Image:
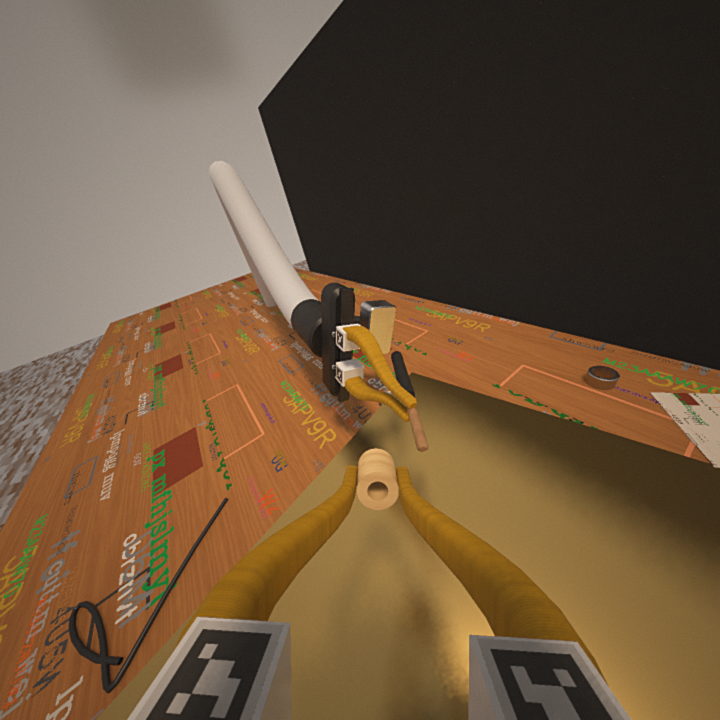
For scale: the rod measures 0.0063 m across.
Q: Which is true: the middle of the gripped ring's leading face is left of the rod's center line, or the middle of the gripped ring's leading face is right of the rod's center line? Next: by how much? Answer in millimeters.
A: left, 25.2 mm
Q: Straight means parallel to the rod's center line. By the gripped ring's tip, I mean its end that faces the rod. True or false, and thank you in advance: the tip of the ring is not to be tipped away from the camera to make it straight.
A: True
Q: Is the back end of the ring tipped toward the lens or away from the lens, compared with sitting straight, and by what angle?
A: Toward the lens, 15.9°
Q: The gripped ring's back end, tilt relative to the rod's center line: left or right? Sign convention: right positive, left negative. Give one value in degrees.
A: 2.0
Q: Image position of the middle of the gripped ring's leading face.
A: (376, 464)
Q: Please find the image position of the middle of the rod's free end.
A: (423, 449)
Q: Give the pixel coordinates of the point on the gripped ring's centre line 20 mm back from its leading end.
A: (377, 491)
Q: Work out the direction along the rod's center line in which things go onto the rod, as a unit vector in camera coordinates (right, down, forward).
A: [0.01, -0.43, 0.90]
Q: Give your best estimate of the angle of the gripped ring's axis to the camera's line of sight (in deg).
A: 31.3 degrees
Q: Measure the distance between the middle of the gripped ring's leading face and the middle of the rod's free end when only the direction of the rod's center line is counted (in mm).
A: 8.4 mm
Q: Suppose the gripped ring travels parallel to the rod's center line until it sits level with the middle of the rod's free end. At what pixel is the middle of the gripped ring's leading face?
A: (375, 452)
